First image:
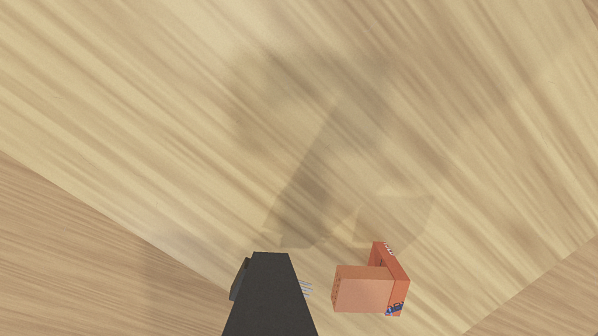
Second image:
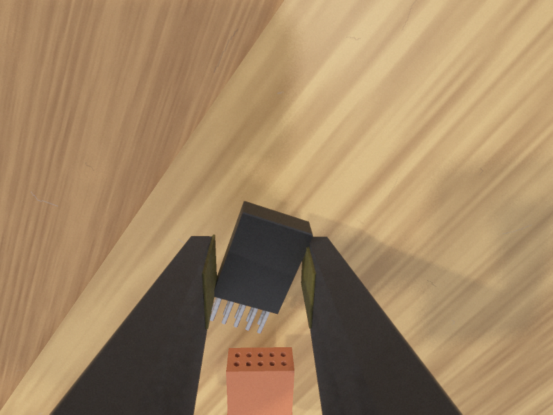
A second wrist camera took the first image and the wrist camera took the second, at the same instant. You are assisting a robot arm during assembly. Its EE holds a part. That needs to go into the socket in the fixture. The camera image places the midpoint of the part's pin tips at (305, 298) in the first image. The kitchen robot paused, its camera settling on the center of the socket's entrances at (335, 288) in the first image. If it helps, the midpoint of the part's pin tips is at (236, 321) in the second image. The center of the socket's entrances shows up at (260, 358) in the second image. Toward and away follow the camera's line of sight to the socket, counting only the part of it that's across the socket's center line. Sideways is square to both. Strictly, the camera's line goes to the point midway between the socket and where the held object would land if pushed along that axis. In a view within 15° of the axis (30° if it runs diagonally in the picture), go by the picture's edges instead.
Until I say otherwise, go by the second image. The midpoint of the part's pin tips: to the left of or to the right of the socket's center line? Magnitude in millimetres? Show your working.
Leading end at (236, 321), socket at (260, 358)
Gap along the axis ≈ 13.9 mm
Pushed straight in, it lands at (236, 358)
Its miss has a component of 23.6 px to the left
Scale that way ≈ 3.32 px/mm
Offset = 23.6 / 3.32 = 7.1 mm
So: 7.1 mm left
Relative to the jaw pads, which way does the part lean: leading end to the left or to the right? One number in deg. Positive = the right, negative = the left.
-19
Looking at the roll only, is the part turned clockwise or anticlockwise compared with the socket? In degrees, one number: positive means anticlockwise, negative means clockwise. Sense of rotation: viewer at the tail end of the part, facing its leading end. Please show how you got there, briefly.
Across its leading end, its midline runs from (210, 314) to (261, 328)
Matched to the socket, that would run from (210, 314) to (261, 328)
So it's rolled about 0°
So: 0
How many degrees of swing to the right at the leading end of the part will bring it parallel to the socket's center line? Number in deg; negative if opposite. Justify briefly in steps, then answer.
Leading end at (236, 321)
30 mm back along its center line: (271, 233)
If it were straight, that would be at (234, 226)
The difference has a component of 37.6 px to the right
At about 3.9 px/mm, that's 37.6 / 3.9 = 9.6 mm
Its tail end leans asin(9.6 / 30) = 19° that way, so its leading end points to the left
So: 19
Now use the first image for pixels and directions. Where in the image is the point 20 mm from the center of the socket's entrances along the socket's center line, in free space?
(294, 287)
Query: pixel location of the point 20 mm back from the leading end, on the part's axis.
(267, 287)
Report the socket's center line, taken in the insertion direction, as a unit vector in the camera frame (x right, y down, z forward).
[0.99, 0.09, 0.13]
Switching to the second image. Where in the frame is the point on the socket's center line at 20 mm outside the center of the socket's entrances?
(261, 304)
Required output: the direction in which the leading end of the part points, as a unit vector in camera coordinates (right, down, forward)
[-0.35, 0.87, 0.35]
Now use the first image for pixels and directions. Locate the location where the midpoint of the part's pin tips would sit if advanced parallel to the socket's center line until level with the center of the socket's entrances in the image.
(333, 299)
